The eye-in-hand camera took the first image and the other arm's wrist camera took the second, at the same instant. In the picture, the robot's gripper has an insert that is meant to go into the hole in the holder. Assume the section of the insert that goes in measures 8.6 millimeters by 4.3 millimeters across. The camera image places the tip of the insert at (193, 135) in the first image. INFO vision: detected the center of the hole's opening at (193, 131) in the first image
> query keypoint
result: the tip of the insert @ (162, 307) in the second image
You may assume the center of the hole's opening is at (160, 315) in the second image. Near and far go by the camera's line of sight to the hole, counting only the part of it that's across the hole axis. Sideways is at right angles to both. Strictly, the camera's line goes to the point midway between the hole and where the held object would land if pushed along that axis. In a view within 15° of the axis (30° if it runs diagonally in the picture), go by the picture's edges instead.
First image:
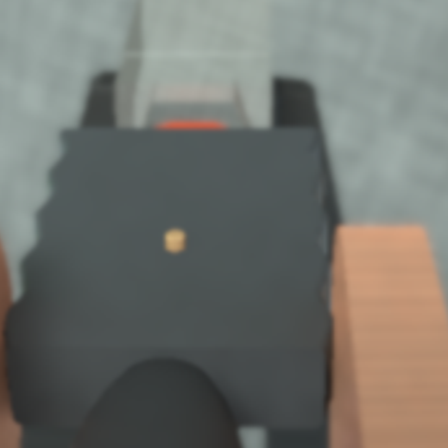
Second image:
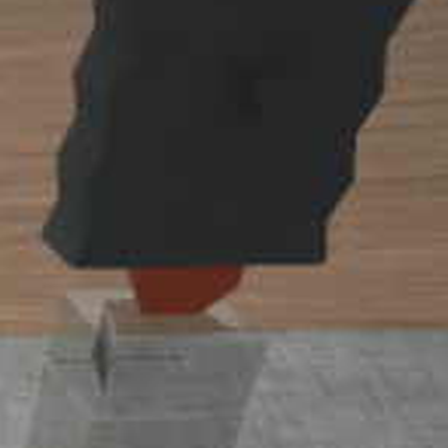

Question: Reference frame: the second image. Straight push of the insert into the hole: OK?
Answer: Yes. It's lined up and straight, so push it straight in.
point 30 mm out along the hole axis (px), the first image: (173, 313)
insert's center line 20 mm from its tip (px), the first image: (180, 248)
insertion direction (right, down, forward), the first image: [0.00, -0.34, 0.94]
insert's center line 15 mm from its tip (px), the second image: (207, 143)
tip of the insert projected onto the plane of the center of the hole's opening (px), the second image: (160, 315)
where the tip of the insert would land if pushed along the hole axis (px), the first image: (193, 131)
